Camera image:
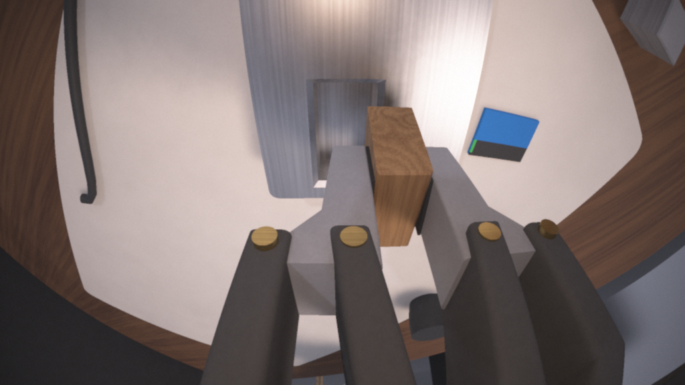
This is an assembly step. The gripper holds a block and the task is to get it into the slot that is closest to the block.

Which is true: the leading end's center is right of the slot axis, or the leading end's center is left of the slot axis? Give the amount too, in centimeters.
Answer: Right, 1.2 cm
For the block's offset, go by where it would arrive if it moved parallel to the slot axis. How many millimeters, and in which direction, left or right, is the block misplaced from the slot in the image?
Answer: 12 mm, right
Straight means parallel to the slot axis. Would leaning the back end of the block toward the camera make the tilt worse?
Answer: No
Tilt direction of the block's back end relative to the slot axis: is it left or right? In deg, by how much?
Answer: Left, 1°
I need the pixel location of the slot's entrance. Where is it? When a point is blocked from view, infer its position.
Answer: (345, 139)
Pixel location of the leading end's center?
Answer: (384, 147)
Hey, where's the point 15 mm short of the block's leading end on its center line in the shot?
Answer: (390, 181)
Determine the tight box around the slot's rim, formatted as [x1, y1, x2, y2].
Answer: [312, 85, 379, 183]
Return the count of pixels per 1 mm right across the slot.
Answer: 2.9
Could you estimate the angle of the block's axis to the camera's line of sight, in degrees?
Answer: 41°
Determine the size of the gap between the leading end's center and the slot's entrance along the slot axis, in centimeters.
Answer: 0.8 cm
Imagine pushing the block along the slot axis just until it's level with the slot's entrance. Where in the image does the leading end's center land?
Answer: (381, 135)
